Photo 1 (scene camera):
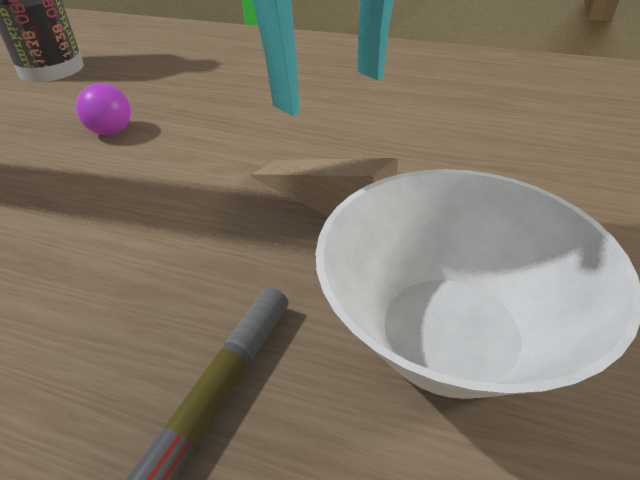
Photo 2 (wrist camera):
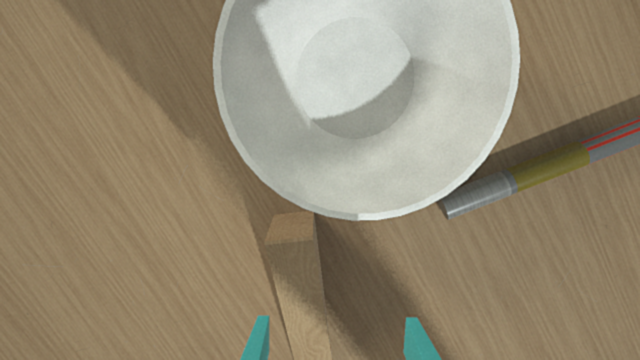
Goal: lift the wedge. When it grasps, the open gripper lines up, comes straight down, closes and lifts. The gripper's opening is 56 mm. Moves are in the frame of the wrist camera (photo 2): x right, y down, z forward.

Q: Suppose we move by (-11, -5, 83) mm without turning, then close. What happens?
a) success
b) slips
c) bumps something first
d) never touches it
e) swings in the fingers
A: a
